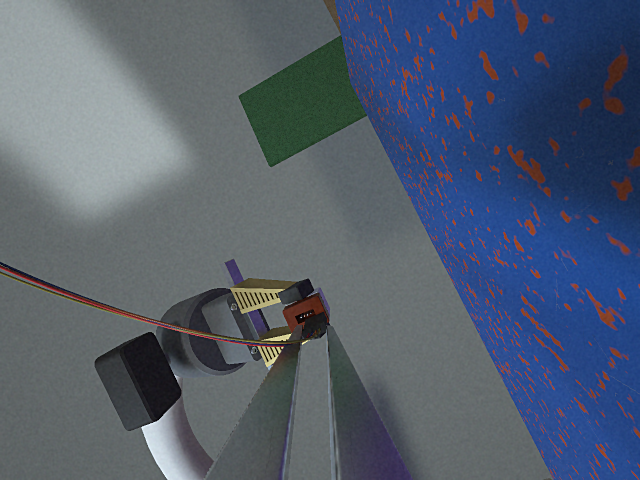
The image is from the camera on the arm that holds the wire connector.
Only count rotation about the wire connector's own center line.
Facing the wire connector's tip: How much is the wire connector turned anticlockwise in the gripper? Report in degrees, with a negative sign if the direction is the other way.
-27
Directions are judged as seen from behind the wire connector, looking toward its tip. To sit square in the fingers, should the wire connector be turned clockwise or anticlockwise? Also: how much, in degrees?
27° clockwise
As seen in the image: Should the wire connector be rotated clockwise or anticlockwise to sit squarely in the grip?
clockwise
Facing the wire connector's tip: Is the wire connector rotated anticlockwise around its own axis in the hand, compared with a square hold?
no
